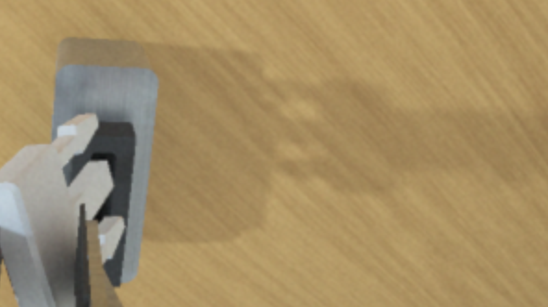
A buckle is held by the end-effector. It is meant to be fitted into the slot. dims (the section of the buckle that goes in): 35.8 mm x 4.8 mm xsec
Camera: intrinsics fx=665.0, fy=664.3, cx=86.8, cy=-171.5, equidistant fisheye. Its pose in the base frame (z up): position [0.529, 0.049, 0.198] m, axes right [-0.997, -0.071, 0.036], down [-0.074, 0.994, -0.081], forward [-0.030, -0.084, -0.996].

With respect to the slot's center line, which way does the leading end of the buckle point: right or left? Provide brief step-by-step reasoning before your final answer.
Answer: Leading end at (101, 173)
30 mm back along its center line: (57, 233)
If it were straight, that would be at (109, 233)
The difference has a component of 52.3 px left
At about 4.99 px/mm, that's 52.3 / 4.99 = 10.5 mm
Its back end leans asin(10.5 / 30) = 20° that way, so its leading end points right
Answer: Right
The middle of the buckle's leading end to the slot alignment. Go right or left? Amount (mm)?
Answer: 2.0 mm left
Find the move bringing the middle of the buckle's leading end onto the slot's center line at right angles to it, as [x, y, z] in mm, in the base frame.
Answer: [-0.7, 14.9, 0.0]
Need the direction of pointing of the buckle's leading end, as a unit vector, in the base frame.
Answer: [-0.34, -0.06, -0.94]
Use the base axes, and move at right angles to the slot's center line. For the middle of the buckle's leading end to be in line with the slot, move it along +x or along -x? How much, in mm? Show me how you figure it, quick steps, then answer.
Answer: Move right ≈ -2.0 mm, along [-0.98, -0.18, 0.00]
Move to the far side ≈ 14.7 mm, along [-0.18, 0.98, 0.00]
x: -2.0 × -0.98 + 14.7 × -0.18 = -0.7 mm
Answer: 0.7 mm -x
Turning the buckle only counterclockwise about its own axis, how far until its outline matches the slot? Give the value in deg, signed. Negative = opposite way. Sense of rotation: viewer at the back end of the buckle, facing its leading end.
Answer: -18
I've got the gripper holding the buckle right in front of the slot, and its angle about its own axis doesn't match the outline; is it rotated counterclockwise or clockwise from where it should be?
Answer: It's rotated 18° counterclockwise from where it should be.
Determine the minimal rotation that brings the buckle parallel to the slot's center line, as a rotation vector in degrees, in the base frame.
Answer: [3, -20, 0]
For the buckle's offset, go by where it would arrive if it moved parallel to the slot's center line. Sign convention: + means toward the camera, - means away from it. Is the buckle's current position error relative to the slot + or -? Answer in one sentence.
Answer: The error is +.
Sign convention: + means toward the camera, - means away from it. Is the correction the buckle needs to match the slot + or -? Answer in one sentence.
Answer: The correction is -.
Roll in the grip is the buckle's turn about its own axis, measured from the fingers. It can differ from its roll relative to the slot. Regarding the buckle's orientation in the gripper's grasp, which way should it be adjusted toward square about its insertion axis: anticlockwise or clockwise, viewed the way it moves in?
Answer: Clockwise
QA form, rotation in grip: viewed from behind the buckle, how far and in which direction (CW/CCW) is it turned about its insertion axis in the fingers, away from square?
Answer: 18° CCW
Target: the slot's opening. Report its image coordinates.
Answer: (98, 216)
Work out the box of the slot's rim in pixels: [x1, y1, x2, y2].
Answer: [81, 151, 116, 274]
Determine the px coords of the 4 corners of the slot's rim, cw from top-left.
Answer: (91, 151), (116, 152), (104, 274), (81, 273)
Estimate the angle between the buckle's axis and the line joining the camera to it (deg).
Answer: 32
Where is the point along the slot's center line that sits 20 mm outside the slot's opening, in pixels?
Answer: (103, 255)
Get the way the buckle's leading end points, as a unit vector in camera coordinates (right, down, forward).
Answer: [0.31, 0.04, 0.95]
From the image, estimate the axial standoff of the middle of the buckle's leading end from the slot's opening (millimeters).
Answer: 4.8
